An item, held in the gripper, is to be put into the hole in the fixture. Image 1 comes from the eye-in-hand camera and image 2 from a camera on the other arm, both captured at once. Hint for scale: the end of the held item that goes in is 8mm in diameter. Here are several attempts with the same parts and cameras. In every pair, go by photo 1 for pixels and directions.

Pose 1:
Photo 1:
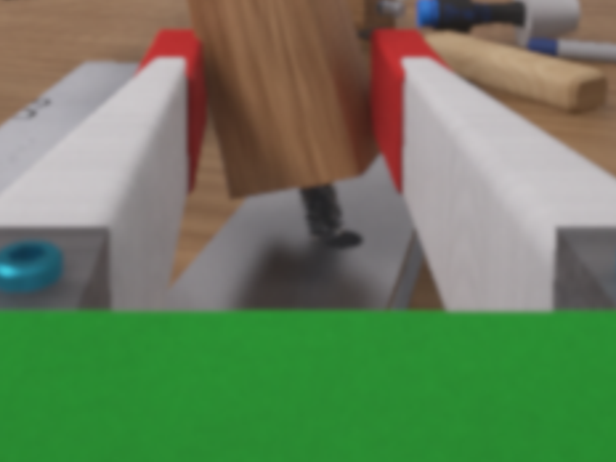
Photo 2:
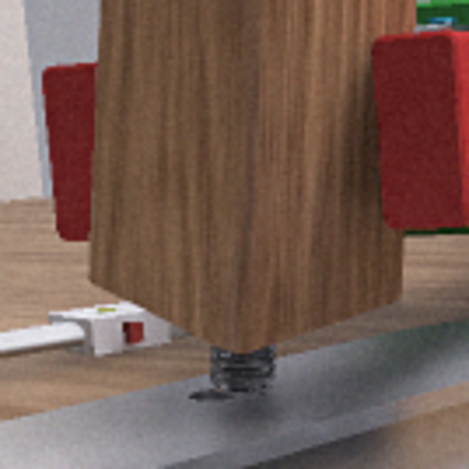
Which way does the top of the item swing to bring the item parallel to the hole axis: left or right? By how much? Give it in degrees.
15° right

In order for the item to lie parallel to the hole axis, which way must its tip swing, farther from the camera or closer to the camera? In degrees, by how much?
9° farther

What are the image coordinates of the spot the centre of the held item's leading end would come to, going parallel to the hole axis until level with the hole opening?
[328, 238]

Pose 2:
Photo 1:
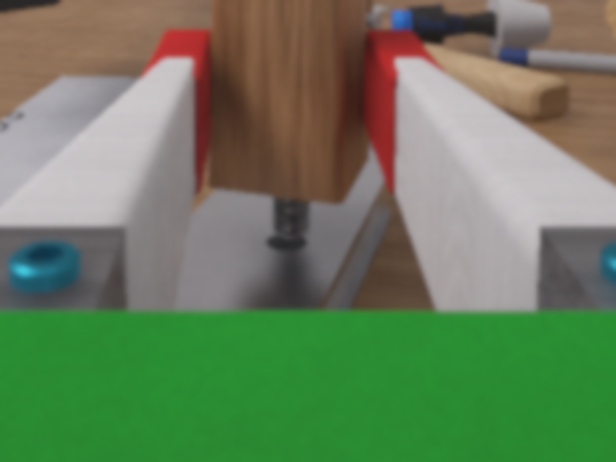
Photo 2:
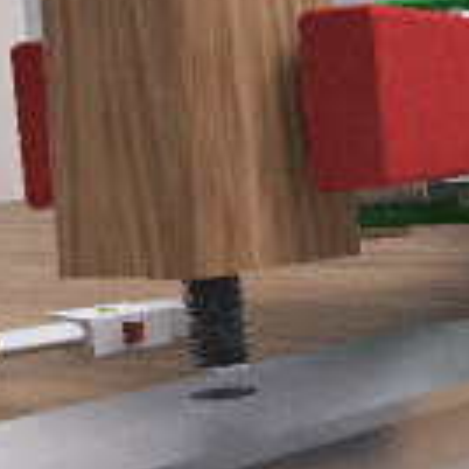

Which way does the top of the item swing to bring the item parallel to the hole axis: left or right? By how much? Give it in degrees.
1° left

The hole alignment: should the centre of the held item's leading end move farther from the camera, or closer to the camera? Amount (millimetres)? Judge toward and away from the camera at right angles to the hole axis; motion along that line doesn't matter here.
1.1 mm farther

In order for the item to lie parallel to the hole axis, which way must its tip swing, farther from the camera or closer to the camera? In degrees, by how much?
1° closer

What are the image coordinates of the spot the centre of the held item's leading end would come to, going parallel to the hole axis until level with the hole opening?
[291, 244]

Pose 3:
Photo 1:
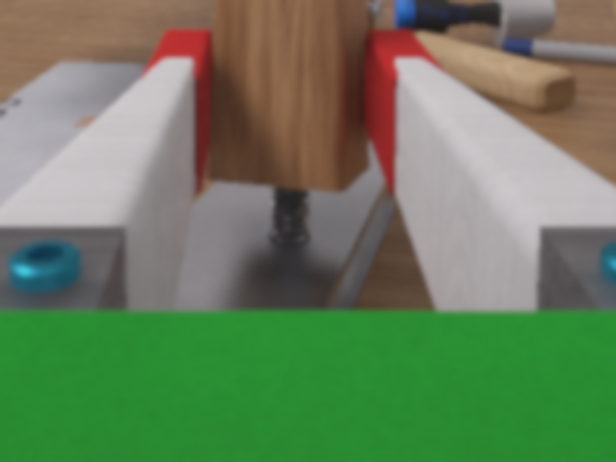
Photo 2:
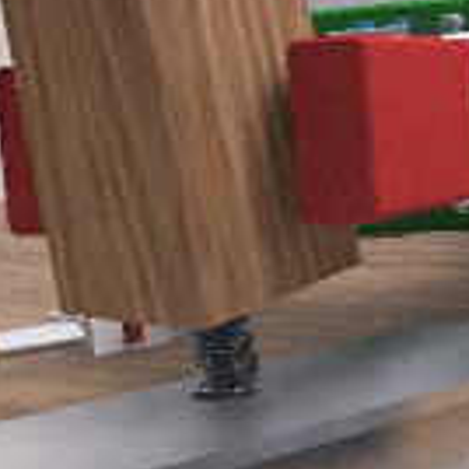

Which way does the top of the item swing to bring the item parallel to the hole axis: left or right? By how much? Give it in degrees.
1° left

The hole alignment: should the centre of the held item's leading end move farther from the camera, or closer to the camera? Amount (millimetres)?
2.0 mm farther

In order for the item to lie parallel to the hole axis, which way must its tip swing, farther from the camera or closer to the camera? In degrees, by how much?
10° farther

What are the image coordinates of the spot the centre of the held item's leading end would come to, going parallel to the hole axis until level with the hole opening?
[290, 240]

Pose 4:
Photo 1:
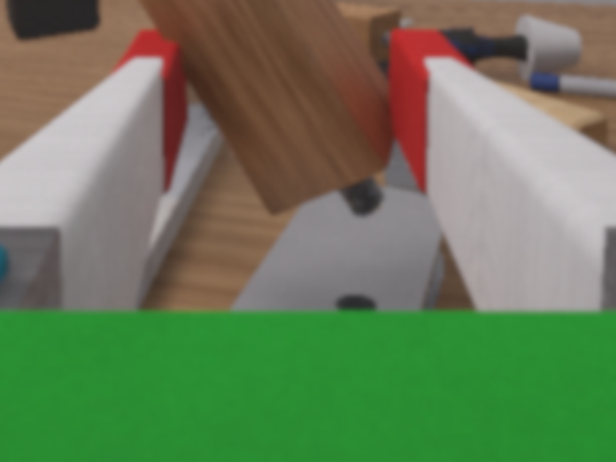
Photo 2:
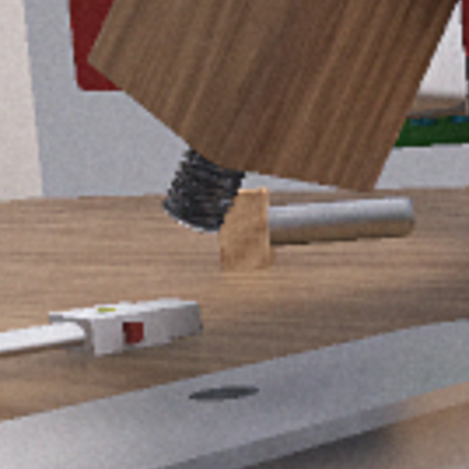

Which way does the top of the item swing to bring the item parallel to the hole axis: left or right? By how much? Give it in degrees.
31° right

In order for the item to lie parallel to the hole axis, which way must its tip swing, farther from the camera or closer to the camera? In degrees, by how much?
7° closer

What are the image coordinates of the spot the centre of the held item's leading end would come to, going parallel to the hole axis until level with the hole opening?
[368, 304]

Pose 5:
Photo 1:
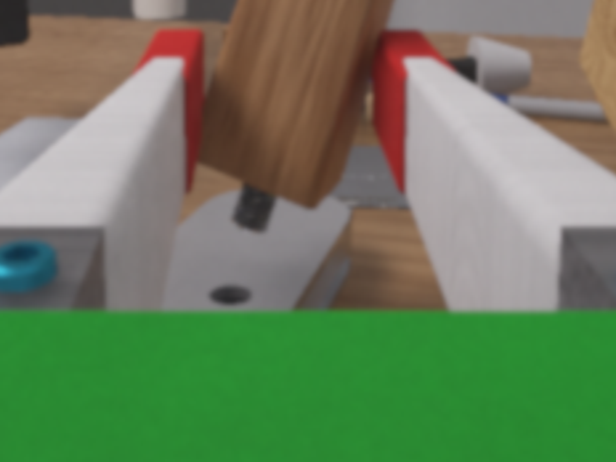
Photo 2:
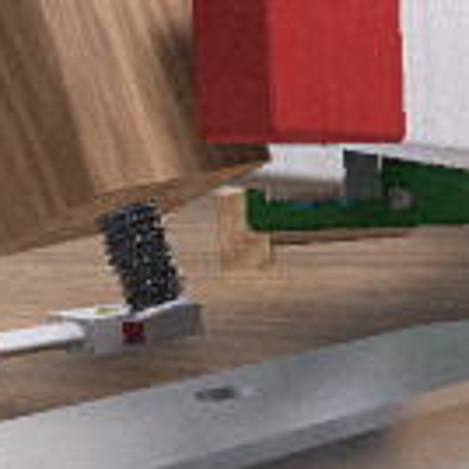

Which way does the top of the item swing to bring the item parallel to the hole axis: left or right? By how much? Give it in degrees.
17° left

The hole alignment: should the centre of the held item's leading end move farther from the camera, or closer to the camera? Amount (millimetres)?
7.0 mm closer

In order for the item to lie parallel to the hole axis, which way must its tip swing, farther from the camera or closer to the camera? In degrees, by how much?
2° closer

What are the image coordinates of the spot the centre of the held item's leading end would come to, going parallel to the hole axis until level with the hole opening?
[248, 279]
